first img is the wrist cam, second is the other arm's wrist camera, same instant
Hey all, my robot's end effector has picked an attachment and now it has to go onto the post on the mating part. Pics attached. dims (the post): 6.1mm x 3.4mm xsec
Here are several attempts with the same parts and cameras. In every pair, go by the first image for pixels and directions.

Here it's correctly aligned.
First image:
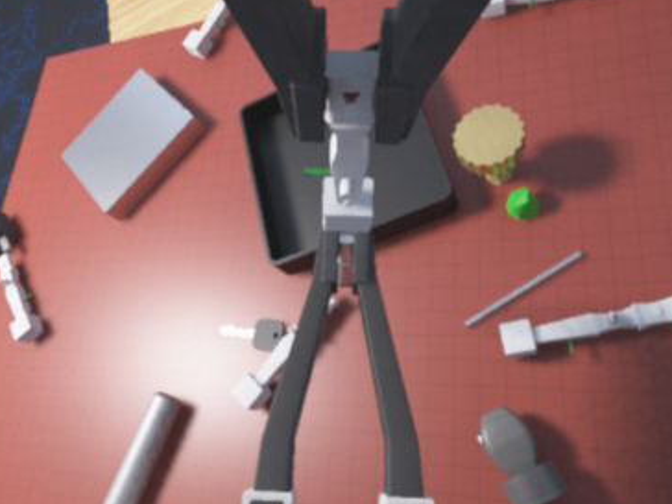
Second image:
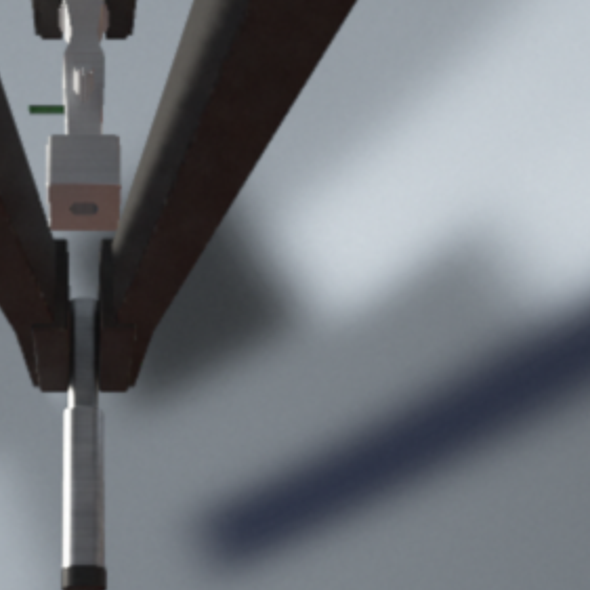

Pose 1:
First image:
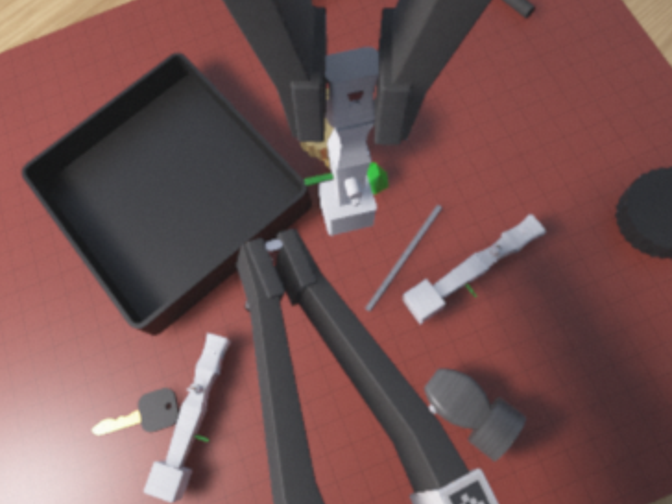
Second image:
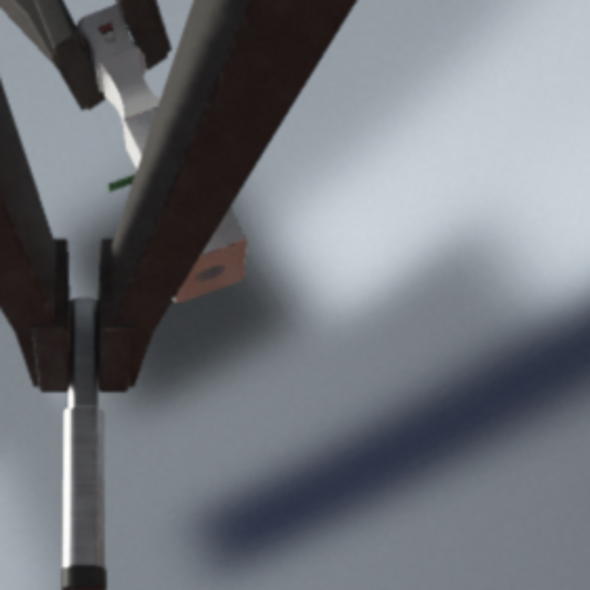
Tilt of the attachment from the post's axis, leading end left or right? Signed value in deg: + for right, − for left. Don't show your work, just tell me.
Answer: 11
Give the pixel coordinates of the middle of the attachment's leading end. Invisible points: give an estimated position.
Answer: (347, 213)
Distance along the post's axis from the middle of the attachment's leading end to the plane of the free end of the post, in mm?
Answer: 8.0 mm
